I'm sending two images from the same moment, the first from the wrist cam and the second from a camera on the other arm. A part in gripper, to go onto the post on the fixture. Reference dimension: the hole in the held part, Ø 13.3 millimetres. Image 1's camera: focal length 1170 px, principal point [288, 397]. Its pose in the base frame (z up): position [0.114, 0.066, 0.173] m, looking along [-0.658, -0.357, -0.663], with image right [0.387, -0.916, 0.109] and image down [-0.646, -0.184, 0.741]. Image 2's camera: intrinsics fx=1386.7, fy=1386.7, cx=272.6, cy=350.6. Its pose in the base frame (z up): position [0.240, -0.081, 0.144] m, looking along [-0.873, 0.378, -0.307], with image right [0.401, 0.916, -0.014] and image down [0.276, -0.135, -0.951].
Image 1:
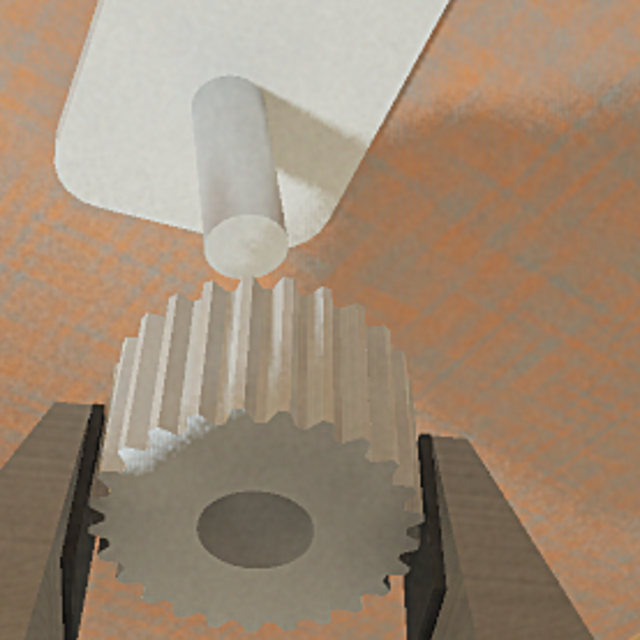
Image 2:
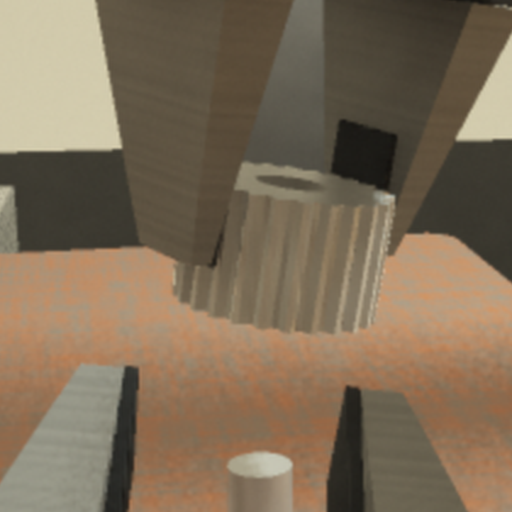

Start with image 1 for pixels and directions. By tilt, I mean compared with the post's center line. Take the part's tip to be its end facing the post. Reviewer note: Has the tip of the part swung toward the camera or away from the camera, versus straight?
The tip has swung 6° away from the camera.
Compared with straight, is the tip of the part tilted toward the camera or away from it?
The tip is tilted 6° away from the camera.
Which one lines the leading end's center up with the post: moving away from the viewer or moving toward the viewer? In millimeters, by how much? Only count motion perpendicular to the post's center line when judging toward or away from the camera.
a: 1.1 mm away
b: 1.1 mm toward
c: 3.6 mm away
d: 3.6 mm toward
c
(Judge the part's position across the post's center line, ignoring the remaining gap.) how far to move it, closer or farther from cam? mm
farther, 3.6 mm
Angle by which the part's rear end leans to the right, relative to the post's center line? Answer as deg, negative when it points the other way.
-7
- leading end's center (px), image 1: [262, 395]
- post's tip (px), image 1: [246, 247]
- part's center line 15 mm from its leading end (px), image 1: [258, 482]
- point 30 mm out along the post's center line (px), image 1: [266, 398]
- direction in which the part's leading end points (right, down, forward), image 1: [0.02, -0.68, 0.74]
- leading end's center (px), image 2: [273, 304]
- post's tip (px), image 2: [259, 464]
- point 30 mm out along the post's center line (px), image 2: [257, 314]
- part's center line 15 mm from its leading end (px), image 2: [285, 224]
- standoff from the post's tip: 32.6 mm
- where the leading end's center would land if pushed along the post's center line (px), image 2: [275, 468]
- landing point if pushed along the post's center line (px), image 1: [241, 229]
